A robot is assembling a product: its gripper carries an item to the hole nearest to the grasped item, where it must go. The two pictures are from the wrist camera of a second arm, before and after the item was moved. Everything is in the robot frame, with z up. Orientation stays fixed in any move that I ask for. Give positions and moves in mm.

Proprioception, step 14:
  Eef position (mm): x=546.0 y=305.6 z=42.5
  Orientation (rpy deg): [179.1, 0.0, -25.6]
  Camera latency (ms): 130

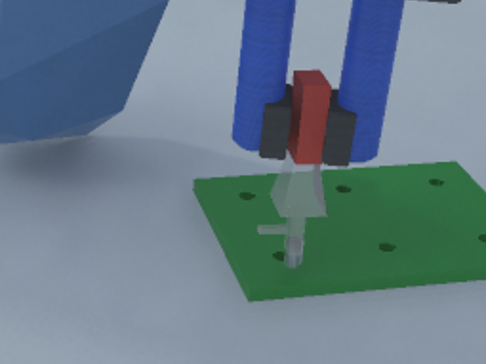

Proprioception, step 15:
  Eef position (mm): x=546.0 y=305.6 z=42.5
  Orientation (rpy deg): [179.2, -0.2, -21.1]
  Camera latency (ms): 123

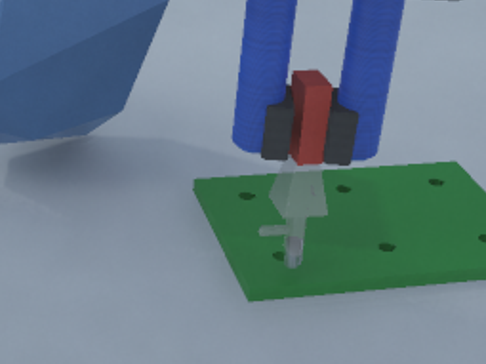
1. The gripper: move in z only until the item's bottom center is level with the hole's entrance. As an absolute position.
x=546.0 y=305.6 z=39.5

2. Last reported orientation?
[179.2, -0.2, -21.1]
